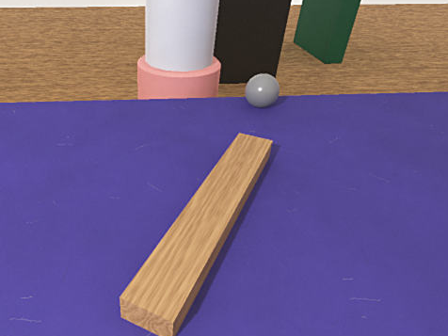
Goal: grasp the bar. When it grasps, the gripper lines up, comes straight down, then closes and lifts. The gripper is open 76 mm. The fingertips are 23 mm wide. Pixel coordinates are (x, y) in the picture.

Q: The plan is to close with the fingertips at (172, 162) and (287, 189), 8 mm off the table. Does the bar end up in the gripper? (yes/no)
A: yes
